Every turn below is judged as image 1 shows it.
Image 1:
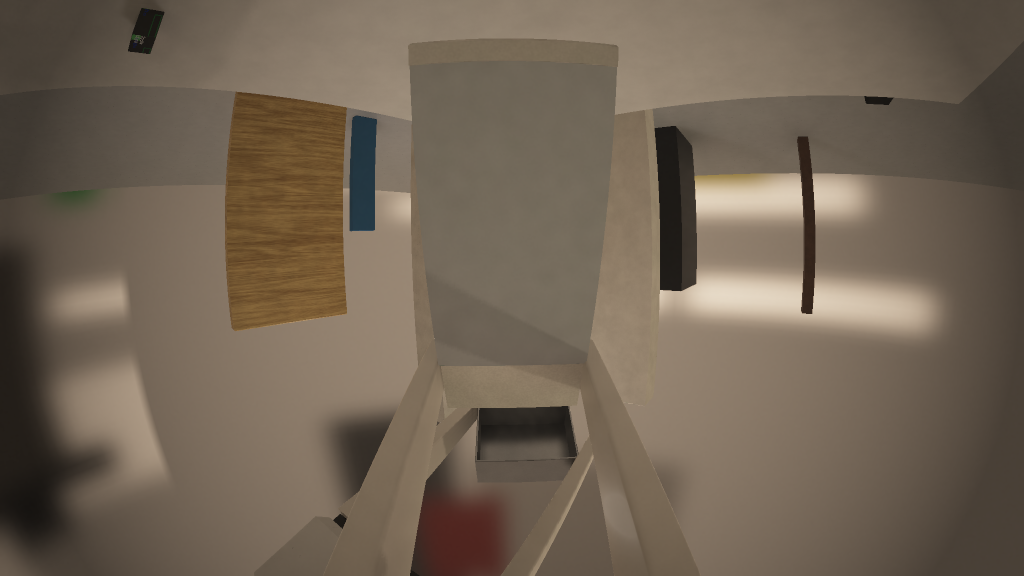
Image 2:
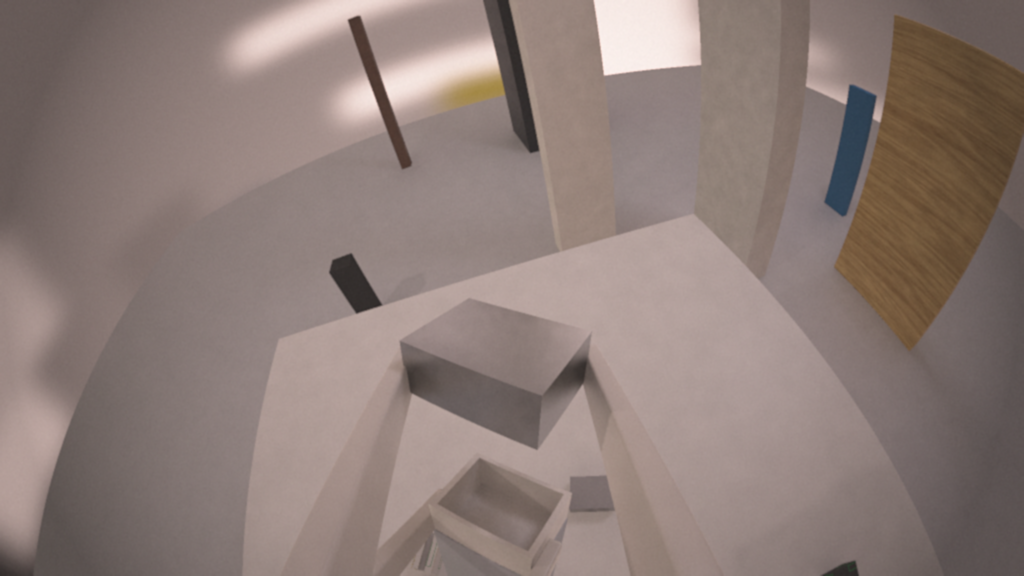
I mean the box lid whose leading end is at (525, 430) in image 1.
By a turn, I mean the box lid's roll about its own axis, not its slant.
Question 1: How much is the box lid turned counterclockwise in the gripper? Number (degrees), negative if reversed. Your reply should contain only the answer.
32
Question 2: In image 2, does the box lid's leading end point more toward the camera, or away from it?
Away
